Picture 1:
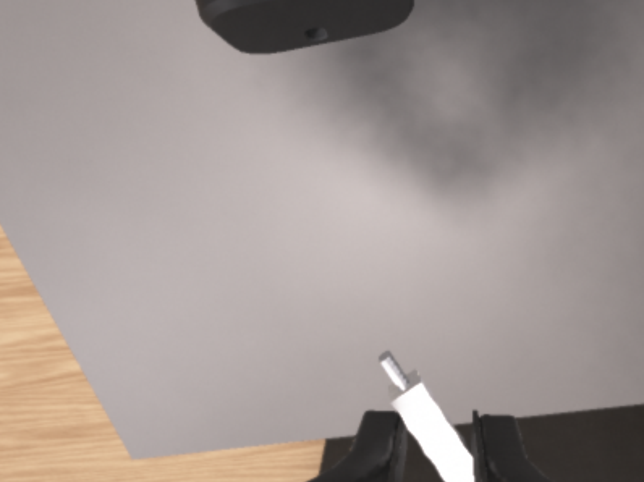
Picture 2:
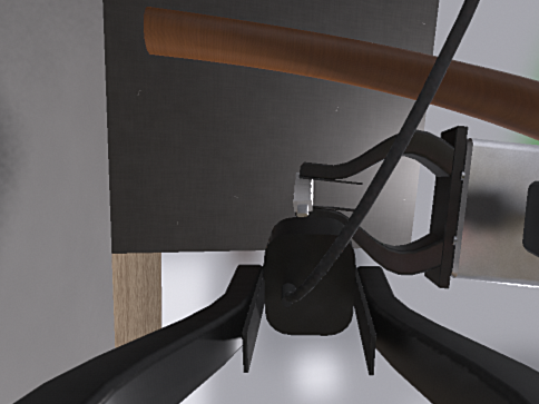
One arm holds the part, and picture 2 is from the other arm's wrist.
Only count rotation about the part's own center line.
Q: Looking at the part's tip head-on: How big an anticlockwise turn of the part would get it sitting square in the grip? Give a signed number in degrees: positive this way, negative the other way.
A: -11
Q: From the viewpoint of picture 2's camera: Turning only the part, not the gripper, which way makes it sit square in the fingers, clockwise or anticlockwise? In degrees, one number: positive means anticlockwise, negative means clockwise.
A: -11
